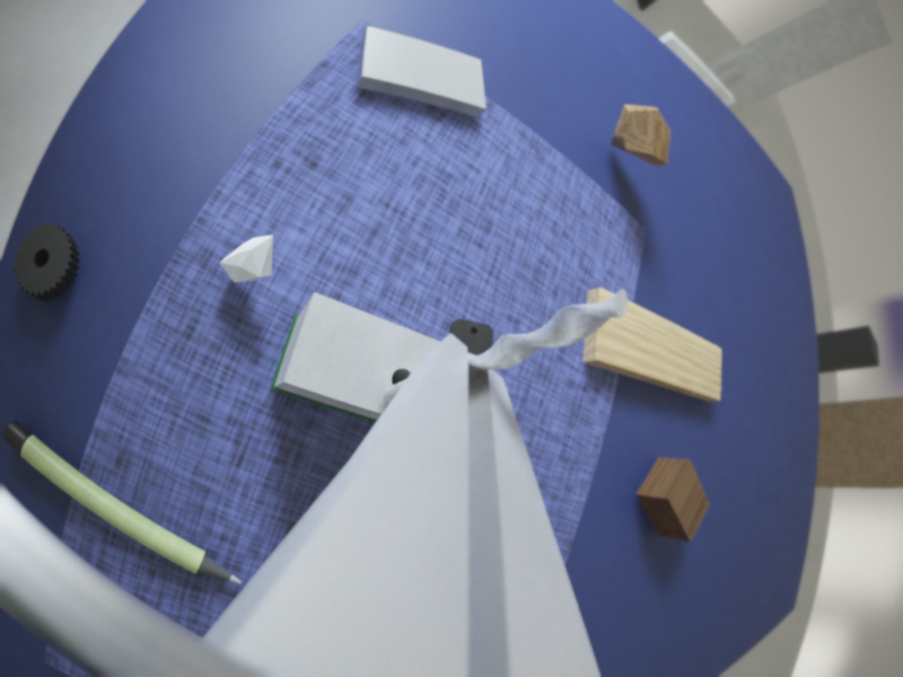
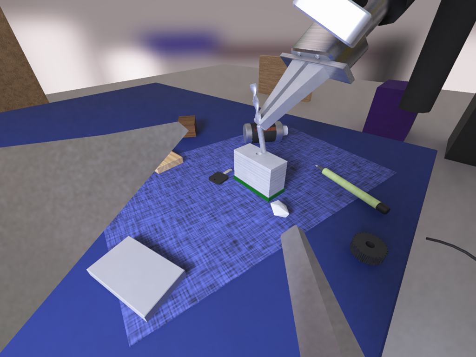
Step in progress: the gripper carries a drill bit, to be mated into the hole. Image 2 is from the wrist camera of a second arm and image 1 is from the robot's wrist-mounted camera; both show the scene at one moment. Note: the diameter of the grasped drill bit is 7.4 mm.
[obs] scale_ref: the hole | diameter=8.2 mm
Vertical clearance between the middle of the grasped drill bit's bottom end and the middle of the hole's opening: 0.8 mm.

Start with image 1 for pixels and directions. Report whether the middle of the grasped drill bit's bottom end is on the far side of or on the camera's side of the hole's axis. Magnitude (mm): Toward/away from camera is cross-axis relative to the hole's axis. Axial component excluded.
Camera's side, 4.9 mm
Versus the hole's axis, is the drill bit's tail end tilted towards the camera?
No
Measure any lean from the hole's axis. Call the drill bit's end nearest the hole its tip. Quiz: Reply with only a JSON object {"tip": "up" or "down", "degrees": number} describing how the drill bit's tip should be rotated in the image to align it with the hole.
{"tip": "up", "degrees": 8.9}
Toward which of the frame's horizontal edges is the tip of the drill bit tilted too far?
Toward the bottom edge
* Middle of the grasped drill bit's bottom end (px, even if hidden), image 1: [391, 398]
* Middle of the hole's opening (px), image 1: [402, 379]
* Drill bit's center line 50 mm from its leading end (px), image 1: [483, 360]
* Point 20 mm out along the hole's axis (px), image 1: [426, 376]
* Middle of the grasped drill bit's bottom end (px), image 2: [263, 152]
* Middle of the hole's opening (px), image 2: [258, 153]
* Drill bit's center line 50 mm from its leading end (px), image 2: [258, 118]
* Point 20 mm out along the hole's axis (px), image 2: [259, 140]
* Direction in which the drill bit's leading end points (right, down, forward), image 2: [0.21, 0.75, 0.62]
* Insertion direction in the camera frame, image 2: [0.01, 0.82, 0.58]
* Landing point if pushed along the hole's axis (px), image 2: [263, 152]
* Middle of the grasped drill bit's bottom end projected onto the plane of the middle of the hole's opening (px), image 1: [390, 398]
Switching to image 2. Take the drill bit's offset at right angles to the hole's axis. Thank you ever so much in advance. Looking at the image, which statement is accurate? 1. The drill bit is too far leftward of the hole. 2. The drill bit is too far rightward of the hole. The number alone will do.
2
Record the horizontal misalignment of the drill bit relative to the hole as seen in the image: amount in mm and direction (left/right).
6.7 mm right
